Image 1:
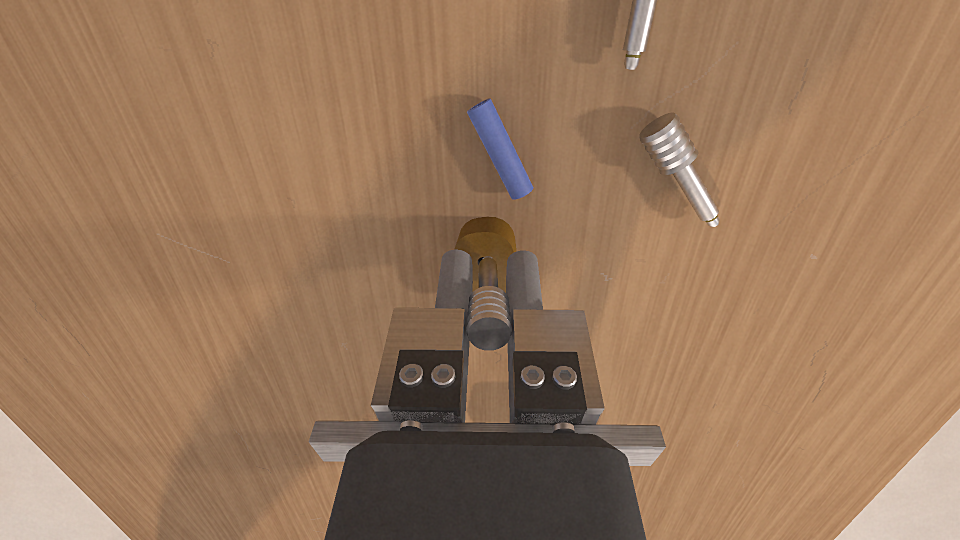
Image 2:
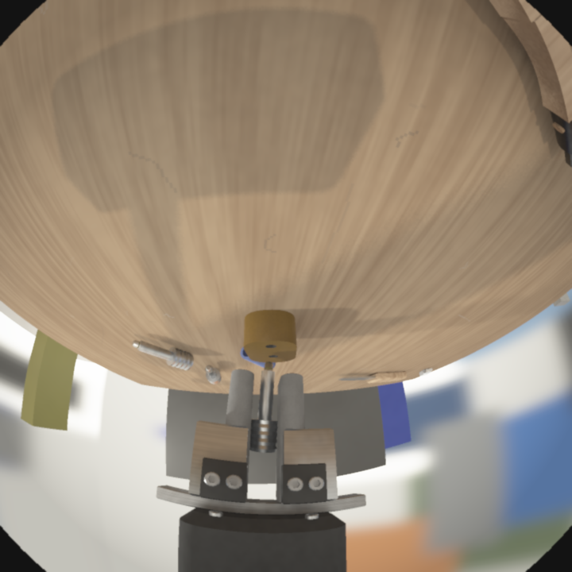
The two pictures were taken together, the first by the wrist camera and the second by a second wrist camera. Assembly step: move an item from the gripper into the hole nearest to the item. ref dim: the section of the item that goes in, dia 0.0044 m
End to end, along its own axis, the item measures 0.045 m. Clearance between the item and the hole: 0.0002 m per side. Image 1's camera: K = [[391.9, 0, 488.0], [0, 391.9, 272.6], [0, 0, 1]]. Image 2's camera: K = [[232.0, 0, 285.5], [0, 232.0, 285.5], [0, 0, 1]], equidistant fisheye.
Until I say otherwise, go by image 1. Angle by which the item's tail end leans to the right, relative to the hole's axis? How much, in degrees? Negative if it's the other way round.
5
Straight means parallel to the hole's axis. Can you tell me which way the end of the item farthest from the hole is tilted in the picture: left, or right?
Right
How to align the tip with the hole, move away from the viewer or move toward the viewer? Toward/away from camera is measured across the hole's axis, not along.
Away
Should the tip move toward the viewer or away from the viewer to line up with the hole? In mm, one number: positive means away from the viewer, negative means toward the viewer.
3.1
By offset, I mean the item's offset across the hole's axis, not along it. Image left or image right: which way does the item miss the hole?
Image right
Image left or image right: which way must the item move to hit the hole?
Image left
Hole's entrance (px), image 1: x=483, y=262
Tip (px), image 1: x=487, y=259
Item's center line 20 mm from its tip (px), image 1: x=488, y=287
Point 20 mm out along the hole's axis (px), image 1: x=477, y=291
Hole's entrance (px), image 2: x=273, y=356
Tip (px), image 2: x=269, y=362
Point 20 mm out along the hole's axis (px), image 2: x=274, y=395
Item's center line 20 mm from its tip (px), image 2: x=265, y=401
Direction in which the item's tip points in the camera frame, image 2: [0.05, -0.85, 0.53]
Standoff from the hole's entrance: 2.3 mm
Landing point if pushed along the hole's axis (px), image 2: x=268, y=357
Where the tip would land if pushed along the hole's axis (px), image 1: x=488, y=256
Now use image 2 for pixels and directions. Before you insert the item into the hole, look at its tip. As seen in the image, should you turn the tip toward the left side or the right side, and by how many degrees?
The left side, 6 degrees
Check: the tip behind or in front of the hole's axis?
Behind
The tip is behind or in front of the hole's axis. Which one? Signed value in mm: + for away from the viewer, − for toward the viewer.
2.7
